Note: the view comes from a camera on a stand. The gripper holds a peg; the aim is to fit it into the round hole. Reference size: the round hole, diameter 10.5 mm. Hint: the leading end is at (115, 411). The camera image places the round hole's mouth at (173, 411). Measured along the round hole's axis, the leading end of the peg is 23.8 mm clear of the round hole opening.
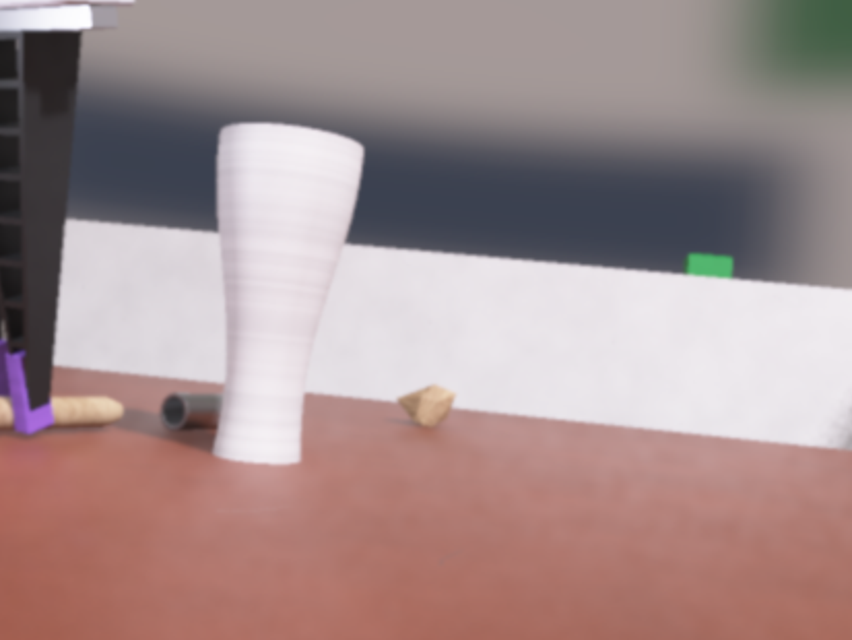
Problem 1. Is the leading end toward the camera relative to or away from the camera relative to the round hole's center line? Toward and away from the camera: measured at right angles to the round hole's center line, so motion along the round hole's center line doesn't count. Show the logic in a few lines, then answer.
Leading end at (115, 411), round hole at (173, 411)
Gap along the axis ≈ 23.8 mm
Pushed straight in, it lands at (164, 411)
Its miss has a component of 9.0 px away from the camera
Scale that way ≈ 2.03 px/mm
Offset = 9.0 / 2.03 = 4.4 mm
Answer: away
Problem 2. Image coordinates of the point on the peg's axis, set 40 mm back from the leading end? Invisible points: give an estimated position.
(22, 413)
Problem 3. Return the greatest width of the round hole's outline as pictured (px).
29 px
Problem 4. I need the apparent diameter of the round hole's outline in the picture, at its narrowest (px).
21 px
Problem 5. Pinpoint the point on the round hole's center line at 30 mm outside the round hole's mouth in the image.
(111, 412)
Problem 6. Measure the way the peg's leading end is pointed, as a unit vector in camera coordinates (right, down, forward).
[0.43, 0.12, 0.89]
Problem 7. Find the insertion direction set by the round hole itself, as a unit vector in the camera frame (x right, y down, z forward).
[0.47, 0.12, 0.87]
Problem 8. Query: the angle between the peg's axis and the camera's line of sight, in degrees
44°
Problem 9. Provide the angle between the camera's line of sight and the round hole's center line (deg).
43°
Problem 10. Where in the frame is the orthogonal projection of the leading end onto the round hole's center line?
(124, 412)
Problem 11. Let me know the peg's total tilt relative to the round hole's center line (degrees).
3°
